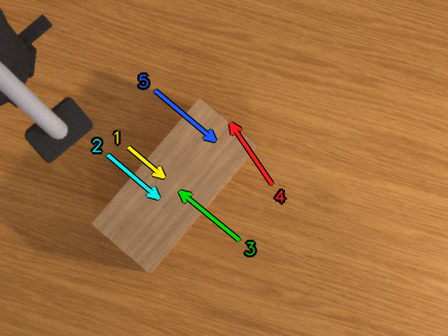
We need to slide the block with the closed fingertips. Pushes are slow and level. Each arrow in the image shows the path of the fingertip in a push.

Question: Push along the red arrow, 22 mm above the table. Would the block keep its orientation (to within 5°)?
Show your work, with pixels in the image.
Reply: The push goes from (271, 183) to (231, 124).
In the image, it goes mostly up.
The center of mass is at (175, 187).
The push's line passes right of the center of mass.
Pushing up, right of the center of mass, turns it counterclockwise.
Answer: No.
